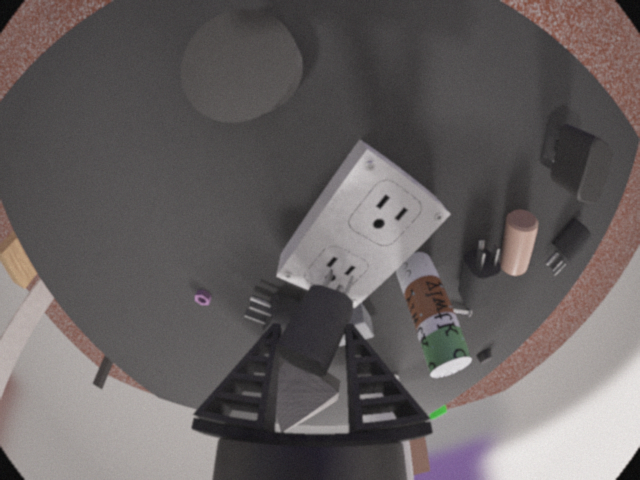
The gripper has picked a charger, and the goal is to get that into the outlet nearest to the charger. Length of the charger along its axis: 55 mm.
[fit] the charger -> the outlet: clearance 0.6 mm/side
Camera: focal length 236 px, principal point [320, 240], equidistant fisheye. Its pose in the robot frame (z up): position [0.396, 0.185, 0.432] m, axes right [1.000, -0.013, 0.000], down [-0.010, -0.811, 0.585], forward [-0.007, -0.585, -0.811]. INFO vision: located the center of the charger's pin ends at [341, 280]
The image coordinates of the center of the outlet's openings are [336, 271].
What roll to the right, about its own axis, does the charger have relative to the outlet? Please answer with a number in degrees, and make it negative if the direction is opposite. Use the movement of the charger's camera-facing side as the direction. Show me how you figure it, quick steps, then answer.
Across its tip, its midline runs from [330, 277] to [353, 284]
Matched to the outlet, that would run from [332, 274] to [350, 287]
So it's rolled about 32° to the left
Answer: -32
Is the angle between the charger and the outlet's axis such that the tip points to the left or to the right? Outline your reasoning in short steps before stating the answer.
Tip at [341, 280]
50 mm back along its center line: [305, 353]
If it were straight, that would be at [348, 356]
The difference has a component of 44.1 px to the left
At about 2.1 px/mm, that's 44.1 / 2.1 = 21.0 mm
Its back end leans asin(21.0 / 50) = 25° that way, so its tip points to the right
Answer: Right
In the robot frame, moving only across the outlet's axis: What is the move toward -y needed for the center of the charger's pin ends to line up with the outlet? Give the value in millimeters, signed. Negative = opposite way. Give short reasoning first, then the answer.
Move to the right ≈ -3.0 mm, along [0.99, 0.10, 0.00]
Move away from the viewer ≈ -5.3 mm, along [0.10, -0.99, 0.00]
y: -3.0 × 0.1 + -5.3 × -0.99 = 4.9 mm
Answer: -4.9
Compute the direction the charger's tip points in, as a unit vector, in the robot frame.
[0.41, 0.12, -0.90]
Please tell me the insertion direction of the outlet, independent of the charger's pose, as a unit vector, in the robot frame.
[0.00, 0.00, -1.00]
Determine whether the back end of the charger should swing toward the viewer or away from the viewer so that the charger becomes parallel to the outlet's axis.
Toward
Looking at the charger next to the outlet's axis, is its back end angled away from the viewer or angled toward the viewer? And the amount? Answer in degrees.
5° away
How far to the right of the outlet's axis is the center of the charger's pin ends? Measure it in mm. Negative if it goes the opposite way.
3.0
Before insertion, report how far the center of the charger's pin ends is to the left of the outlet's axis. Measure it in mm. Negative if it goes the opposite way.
-3.0
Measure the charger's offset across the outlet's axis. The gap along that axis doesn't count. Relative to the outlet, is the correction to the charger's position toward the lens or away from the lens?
Toward the lens
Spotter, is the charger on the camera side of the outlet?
No
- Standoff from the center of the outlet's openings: 2.6 mm
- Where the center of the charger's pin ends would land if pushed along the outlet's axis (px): [341, 277]
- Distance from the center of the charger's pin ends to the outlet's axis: 6.1 mm
